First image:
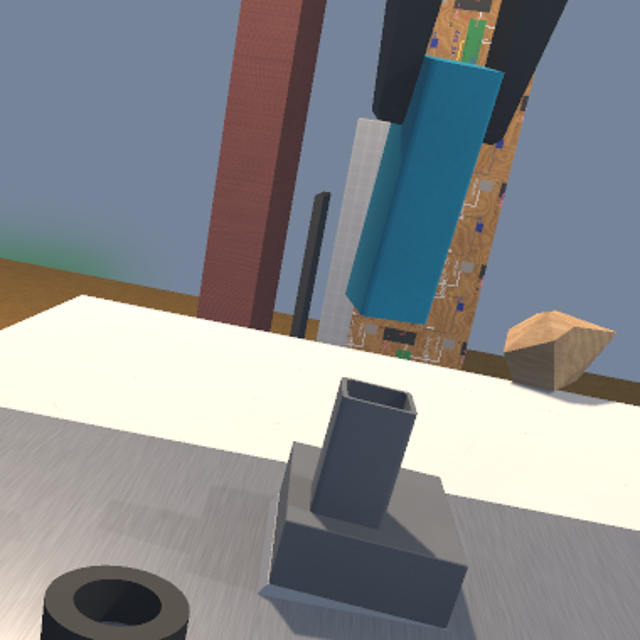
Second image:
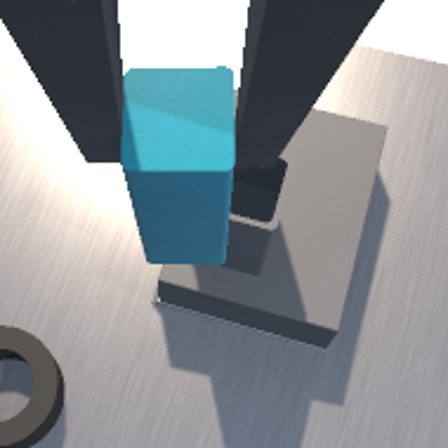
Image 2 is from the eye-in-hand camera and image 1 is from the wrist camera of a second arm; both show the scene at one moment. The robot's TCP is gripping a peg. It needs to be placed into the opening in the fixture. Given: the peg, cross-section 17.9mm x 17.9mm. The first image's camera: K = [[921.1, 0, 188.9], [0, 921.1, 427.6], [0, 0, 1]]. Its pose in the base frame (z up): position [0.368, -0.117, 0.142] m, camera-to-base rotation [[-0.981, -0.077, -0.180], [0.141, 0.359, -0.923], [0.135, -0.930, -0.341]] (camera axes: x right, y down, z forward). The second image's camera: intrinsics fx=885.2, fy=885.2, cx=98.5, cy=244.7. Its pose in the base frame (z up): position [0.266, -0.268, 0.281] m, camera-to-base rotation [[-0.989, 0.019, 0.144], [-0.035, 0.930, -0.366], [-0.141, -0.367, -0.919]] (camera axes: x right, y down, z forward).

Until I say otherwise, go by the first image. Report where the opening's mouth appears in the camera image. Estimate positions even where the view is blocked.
[378, 394]

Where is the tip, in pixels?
[384, 308]

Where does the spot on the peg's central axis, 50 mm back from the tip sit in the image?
[440, 113]

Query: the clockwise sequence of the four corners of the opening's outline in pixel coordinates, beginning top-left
[346, 378], [406, 393], [412, 412], [347, 396]

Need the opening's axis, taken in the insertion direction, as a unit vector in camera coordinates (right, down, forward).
[-0.20, 0.92, 0.35]

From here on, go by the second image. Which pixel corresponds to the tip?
[186, 226]

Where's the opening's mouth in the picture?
[244, 182]

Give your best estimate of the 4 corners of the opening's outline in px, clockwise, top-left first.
[219, 142], [289, 160], [271, 224], [200, 205]

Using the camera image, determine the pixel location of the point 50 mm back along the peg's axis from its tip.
[180, 145]

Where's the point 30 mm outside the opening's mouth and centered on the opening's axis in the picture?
[255, 130]

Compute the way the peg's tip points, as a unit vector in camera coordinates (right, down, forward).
[0.12, 0.26, 0.96]

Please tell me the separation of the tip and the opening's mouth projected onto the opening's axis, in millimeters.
31.3 mm

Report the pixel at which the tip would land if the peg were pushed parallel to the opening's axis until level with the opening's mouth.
[184, 270]

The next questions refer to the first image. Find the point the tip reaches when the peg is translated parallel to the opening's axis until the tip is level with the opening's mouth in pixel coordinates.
[353, 417]

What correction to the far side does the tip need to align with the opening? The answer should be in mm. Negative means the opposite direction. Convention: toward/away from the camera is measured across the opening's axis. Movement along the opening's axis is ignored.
29.4

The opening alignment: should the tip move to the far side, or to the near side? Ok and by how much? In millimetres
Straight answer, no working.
far side, 29.4 mm

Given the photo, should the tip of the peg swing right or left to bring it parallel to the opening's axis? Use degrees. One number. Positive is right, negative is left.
0.0

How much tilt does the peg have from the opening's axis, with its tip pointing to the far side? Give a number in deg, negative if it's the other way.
5.8

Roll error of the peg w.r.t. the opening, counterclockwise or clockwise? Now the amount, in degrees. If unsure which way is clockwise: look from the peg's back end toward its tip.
counterclockwise, 15.0°
